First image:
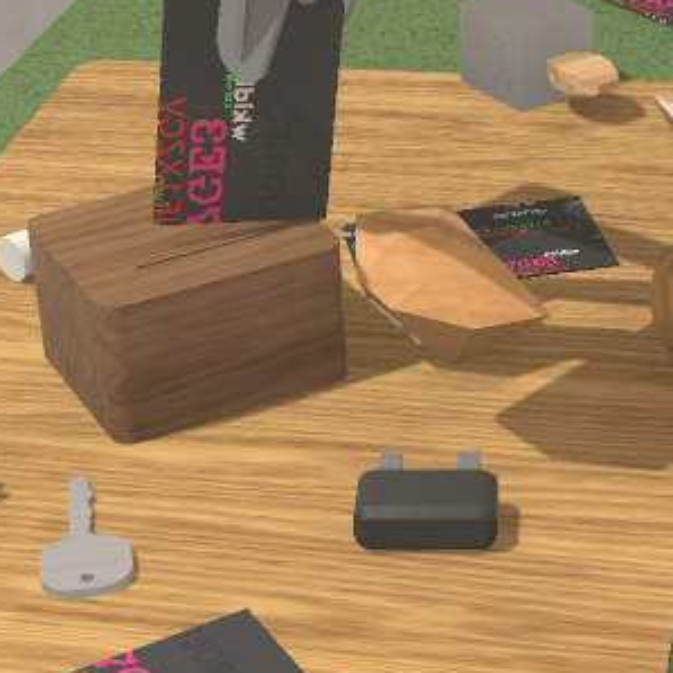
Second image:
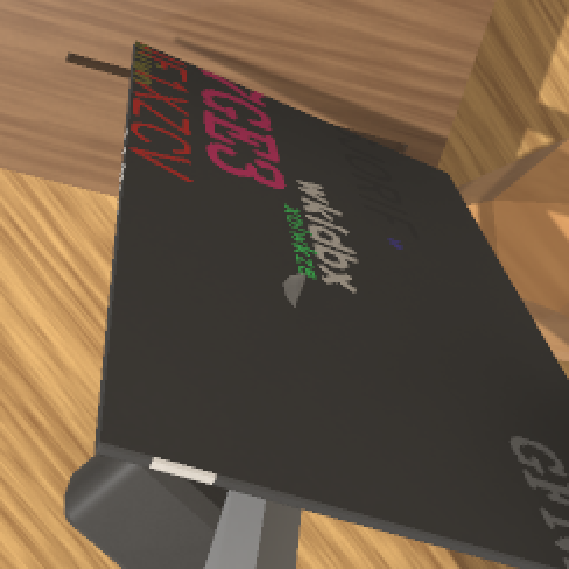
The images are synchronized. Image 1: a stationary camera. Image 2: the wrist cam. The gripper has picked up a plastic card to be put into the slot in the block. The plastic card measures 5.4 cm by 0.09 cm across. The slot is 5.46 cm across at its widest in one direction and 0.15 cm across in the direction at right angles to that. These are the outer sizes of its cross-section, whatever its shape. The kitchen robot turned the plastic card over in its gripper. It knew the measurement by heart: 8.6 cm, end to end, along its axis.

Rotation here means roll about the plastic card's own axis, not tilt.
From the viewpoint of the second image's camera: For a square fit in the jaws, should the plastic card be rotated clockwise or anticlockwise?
anticlockwise
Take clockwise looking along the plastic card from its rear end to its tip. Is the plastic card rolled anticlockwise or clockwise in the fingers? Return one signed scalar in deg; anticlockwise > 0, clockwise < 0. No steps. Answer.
-31
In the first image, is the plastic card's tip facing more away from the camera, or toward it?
away
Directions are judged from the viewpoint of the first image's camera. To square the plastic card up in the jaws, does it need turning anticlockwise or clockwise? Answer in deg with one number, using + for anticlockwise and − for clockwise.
31
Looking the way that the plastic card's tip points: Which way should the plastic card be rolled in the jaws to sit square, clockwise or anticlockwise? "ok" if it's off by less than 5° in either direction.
anticlockwise
